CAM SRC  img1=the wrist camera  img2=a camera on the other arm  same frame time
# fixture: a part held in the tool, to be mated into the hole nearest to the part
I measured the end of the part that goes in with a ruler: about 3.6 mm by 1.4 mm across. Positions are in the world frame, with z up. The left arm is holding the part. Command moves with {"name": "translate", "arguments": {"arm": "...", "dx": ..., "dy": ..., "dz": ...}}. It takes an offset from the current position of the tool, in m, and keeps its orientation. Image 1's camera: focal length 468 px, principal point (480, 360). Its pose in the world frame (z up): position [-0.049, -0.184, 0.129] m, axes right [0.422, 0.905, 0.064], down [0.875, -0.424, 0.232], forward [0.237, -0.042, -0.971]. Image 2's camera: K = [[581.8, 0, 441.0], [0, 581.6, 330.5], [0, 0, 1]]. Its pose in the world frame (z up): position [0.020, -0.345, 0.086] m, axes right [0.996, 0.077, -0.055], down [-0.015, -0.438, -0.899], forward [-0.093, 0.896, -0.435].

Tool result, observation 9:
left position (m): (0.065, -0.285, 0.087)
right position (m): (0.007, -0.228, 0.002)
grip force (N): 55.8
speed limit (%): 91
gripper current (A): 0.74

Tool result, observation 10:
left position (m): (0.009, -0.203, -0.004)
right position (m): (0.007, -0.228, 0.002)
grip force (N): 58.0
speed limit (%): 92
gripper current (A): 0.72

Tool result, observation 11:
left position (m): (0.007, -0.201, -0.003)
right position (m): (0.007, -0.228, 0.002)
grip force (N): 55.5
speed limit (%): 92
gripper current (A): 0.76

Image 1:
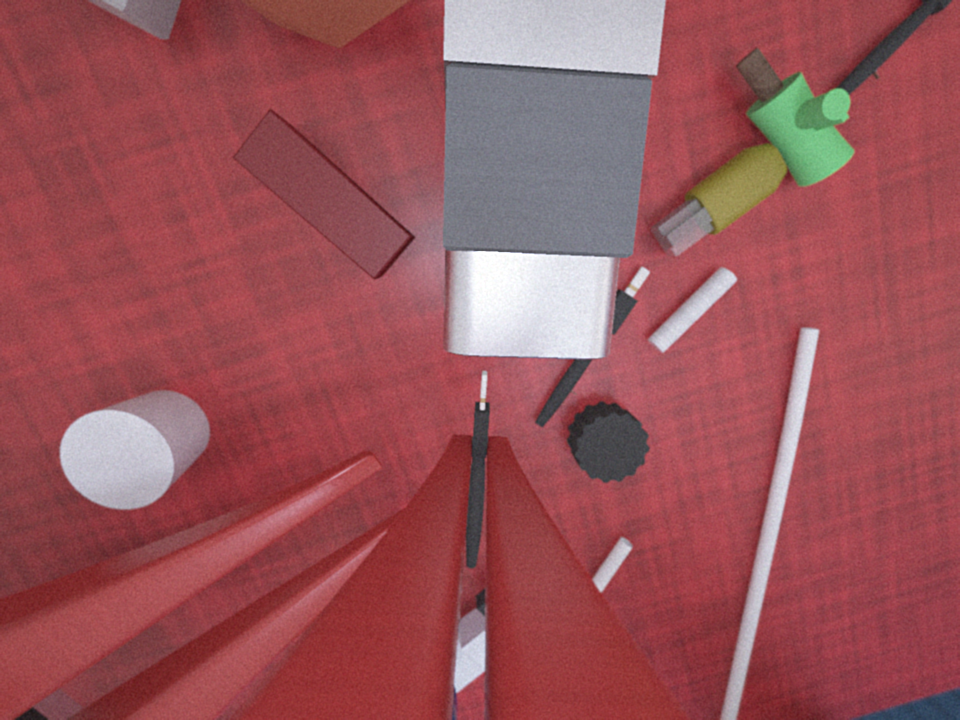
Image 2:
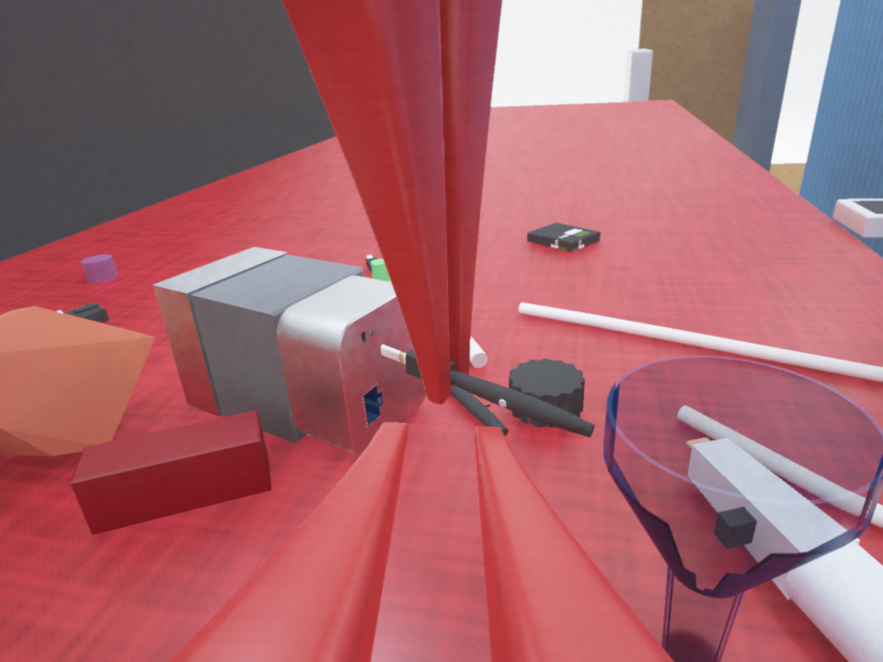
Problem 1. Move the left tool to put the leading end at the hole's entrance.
{"name": "translate", "arguments": {"arm": "left", "dx": -0.006, "dy": 0.003, "dz": 0.003}}
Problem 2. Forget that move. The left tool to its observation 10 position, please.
{"name": "translate", "arguments": {"arm": "left", "dx": 0.002, "dy": -0.002, "dz": -0.001}}
